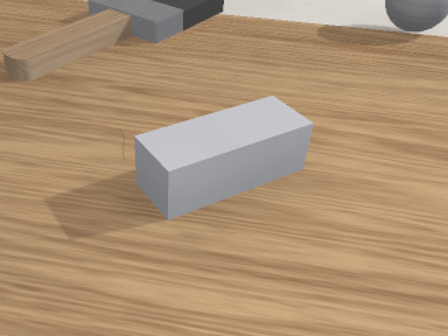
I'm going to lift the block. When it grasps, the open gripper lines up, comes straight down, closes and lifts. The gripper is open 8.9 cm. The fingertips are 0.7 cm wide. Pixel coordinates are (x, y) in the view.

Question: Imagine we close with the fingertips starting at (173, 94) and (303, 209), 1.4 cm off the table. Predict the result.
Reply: It's held firmly, and lifts cleanly.
